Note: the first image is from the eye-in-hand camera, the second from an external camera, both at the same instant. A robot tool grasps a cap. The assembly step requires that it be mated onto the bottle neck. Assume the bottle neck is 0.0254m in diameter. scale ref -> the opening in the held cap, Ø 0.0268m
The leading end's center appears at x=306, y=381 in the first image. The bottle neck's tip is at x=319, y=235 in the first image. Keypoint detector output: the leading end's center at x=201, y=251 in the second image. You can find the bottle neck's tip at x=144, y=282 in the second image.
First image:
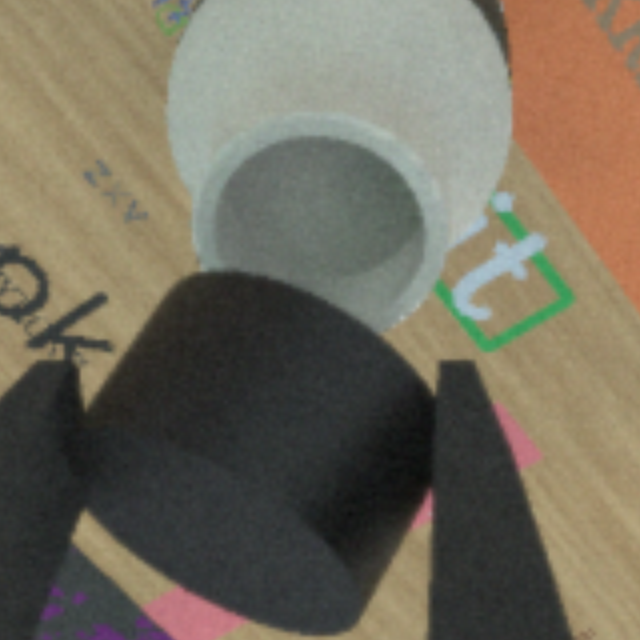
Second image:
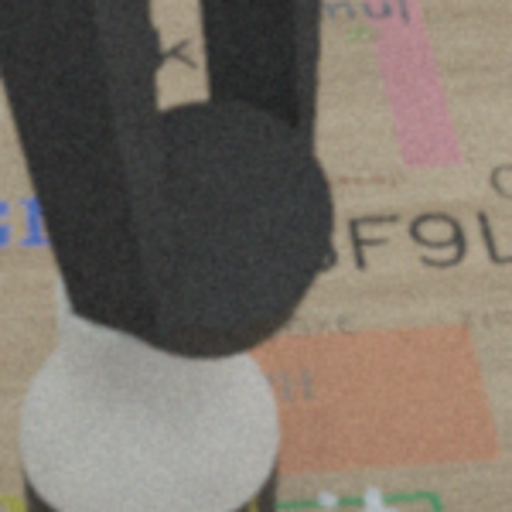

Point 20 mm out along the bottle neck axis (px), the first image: x=301, y=338
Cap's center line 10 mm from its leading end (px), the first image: x=255, y=462
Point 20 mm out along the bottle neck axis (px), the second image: x=141, y=173
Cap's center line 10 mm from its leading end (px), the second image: x=209, y=230
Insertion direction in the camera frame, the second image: [-0.03, 0.78, 0.62]
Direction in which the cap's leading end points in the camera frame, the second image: [-0.16, 0.31, 0.94]
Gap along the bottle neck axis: 10.9 mm
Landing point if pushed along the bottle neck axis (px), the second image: x=202, y=309
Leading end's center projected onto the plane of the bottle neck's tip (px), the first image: x=315, y=325
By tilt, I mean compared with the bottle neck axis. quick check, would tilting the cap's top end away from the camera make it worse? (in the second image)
no
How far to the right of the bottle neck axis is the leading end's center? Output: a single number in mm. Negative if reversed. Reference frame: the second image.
8.1
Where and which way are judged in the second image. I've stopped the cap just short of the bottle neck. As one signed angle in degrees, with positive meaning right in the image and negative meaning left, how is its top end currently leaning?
6°
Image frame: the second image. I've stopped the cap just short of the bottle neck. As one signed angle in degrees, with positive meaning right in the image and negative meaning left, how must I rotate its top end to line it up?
-6°
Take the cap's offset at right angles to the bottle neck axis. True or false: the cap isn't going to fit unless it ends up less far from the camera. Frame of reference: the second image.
False
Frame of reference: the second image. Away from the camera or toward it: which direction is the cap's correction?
Away from the camera.
